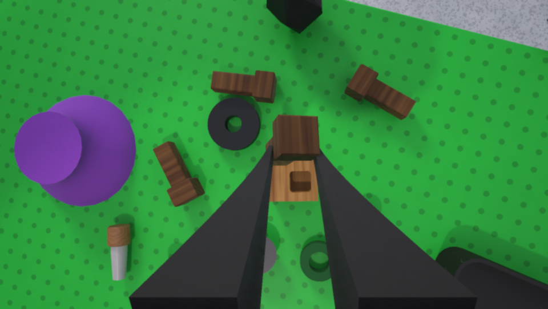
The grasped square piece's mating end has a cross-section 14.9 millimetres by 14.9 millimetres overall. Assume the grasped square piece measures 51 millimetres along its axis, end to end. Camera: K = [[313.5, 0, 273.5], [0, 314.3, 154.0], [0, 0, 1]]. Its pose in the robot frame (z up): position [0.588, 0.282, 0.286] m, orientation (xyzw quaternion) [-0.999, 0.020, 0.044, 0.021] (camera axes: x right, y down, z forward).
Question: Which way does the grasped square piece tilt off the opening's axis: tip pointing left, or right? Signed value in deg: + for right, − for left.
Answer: -17
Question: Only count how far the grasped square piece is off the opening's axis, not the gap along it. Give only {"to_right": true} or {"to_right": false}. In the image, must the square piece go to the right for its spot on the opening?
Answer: {"to_right": true}
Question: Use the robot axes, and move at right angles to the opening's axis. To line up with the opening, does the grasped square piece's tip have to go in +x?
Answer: Yes
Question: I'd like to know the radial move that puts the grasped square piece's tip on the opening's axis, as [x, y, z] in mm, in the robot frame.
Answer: [14.2, -20.1, 0.0]
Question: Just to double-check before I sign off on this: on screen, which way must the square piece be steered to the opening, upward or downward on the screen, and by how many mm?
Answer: Downward, 19.5 mm
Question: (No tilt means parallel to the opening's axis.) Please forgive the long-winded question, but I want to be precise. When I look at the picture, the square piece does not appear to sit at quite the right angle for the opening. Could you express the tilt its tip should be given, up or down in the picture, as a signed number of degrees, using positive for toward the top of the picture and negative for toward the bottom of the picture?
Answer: +9°
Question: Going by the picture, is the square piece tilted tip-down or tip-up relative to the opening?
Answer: tip-down
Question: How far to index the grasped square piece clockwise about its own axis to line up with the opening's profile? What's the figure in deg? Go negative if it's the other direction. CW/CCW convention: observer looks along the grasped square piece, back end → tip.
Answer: 0
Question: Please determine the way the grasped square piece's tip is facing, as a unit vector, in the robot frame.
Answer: [-0.31, -0.14, -0.94]
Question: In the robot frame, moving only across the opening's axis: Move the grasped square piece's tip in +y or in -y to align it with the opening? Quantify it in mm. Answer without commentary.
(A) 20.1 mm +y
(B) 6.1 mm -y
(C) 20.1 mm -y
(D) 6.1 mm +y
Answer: C
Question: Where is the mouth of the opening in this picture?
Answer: [300, 181]
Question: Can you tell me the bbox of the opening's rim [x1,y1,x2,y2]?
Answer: [289, 170, 311, 192]
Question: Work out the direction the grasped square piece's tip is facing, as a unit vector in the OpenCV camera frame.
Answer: [-0.22, 0.19, 0.96]
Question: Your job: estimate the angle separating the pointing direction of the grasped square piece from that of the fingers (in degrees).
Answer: 36
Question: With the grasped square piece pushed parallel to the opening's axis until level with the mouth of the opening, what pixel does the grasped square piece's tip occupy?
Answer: [280, 156]
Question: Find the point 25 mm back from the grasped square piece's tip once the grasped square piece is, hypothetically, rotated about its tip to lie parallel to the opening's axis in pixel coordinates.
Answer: [273, 152]
